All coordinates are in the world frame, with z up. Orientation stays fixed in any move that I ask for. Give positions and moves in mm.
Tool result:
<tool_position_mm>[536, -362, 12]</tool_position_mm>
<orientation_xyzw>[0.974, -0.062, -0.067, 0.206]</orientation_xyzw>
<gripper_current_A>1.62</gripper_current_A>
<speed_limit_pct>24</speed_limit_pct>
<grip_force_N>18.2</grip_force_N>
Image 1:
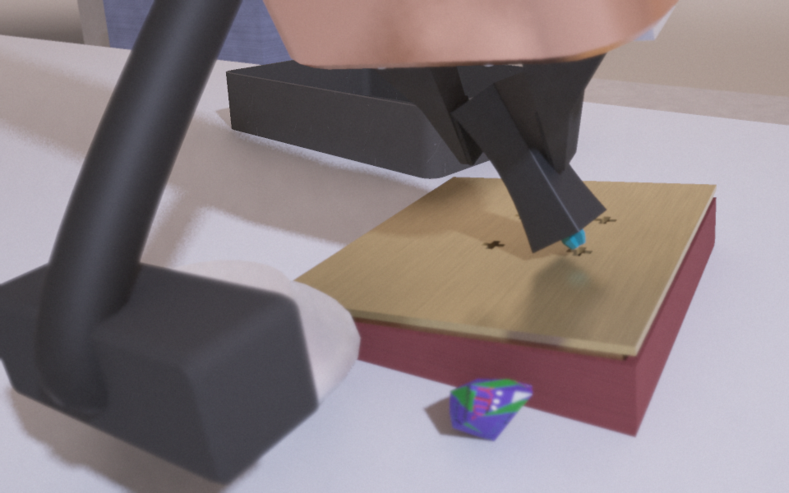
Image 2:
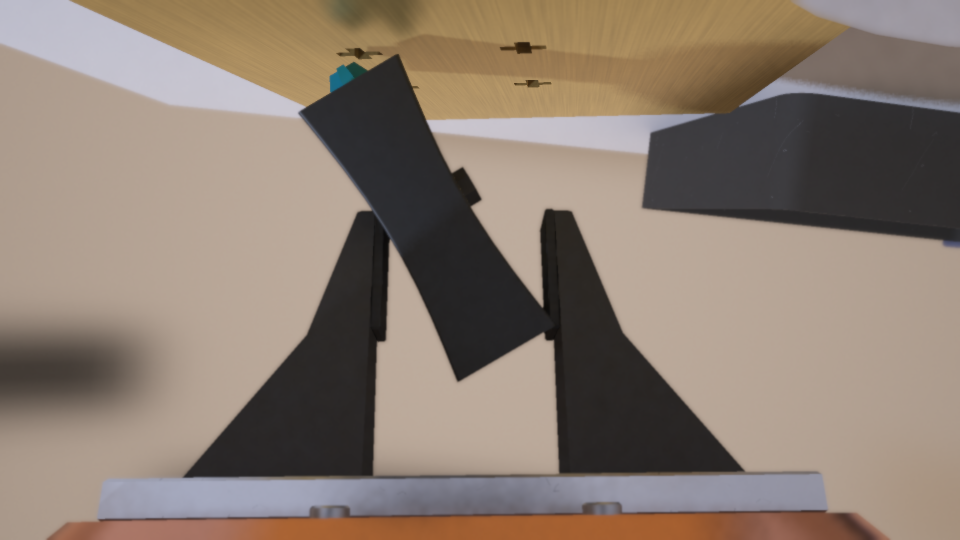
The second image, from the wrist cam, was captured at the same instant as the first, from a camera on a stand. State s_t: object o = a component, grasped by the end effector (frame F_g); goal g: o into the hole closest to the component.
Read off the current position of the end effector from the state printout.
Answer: [536, -362, 12]
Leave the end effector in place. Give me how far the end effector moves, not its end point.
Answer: [0, 0, 0]
